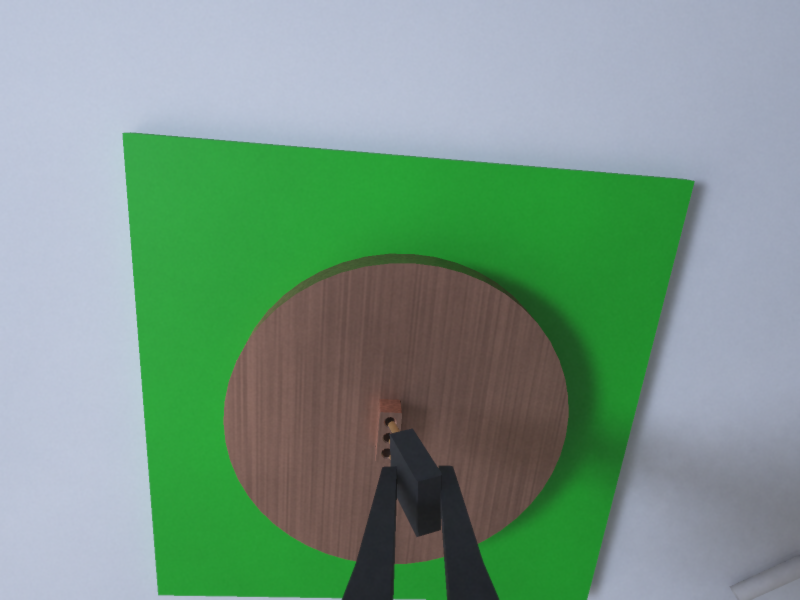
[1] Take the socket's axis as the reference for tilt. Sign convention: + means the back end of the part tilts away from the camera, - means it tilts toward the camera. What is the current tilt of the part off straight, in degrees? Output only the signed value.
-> +3

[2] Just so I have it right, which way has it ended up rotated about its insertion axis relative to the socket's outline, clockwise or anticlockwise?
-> Anticlockwise

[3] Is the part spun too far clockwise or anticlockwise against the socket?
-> anticlockwise

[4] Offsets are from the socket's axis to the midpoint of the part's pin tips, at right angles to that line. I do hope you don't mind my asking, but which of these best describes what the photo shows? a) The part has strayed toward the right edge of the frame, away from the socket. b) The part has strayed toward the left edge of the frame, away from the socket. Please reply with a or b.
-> a

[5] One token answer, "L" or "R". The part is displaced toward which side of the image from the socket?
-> R

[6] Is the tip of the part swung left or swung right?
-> It's swung left.

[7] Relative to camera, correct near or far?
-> Far

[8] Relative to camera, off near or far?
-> Near

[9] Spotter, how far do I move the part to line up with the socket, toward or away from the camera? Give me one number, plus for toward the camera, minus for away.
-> -4 mm
